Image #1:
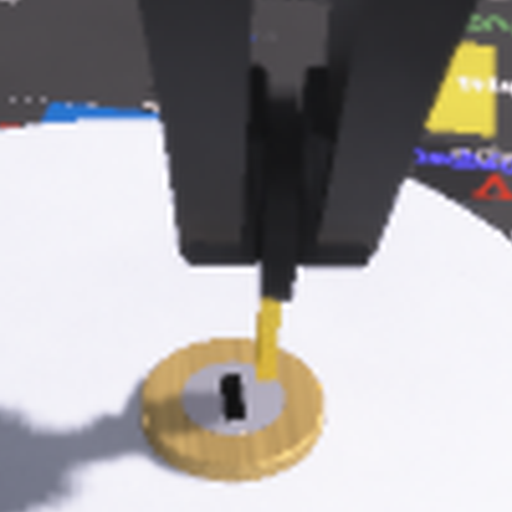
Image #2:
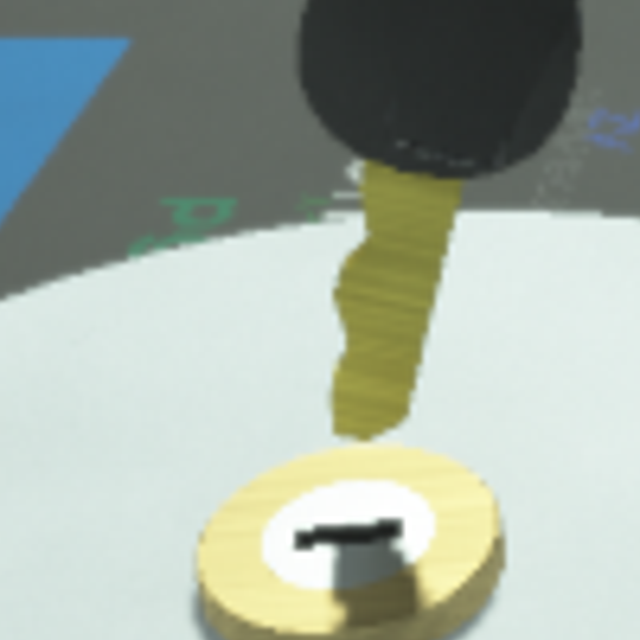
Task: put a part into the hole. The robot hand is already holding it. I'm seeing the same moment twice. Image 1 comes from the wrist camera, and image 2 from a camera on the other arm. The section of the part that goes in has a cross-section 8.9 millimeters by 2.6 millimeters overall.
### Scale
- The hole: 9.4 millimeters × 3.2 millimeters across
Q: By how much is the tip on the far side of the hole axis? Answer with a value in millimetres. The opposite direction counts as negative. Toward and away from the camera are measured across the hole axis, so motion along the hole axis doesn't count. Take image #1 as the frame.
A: -0.7

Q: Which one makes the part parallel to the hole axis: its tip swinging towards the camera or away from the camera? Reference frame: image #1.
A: towards
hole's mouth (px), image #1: (232, 397)
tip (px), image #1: (264, 362)
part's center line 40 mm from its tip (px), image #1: (278, 187)
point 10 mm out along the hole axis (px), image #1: (234, 345)
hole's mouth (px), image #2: (347, 534)
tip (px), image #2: (351, 430)
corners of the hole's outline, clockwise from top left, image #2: (294, 528), (402, 517), (401, 539), (292, 551)
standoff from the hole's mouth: 7.8 mm
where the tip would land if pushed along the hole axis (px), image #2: (363, 503)
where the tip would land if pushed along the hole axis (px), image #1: (262, 402)

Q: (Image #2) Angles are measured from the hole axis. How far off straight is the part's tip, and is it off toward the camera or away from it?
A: 4.3°, away from the camera

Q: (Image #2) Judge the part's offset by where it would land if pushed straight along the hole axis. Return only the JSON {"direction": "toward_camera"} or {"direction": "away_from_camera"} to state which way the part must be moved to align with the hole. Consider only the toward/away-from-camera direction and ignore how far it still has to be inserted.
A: {"direction": "toward_camera"}

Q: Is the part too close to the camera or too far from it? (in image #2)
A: Too far
